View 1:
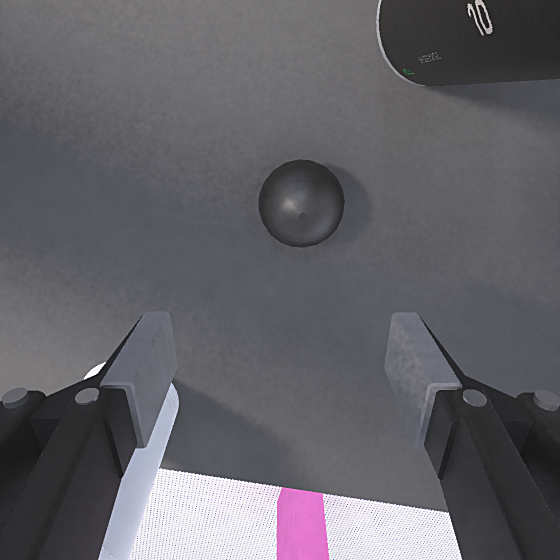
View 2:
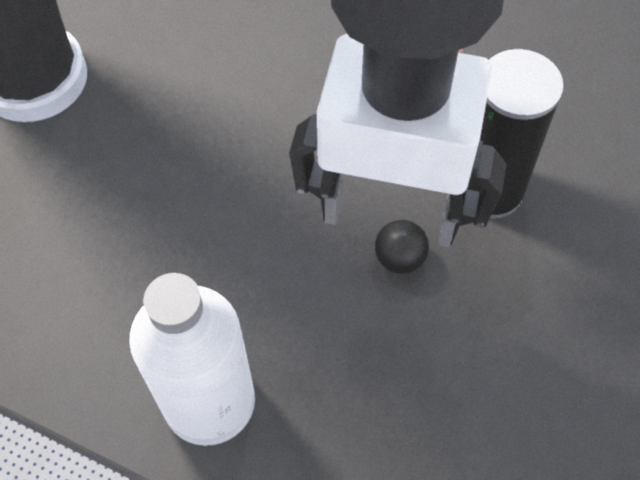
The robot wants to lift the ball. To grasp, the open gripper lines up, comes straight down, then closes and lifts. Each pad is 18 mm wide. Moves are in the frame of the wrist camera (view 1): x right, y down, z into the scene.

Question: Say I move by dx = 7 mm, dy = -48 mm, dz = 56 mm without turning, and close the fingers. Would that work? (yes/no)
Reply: yes

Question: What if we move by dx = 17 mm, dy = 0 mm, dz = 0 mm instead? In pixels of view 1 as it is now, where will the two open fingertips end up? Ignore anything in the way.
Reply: (229, 340) and (442, 341)

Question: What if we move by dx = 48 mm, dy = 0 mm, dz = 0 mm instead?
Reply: (330, 340) and (543, 341)
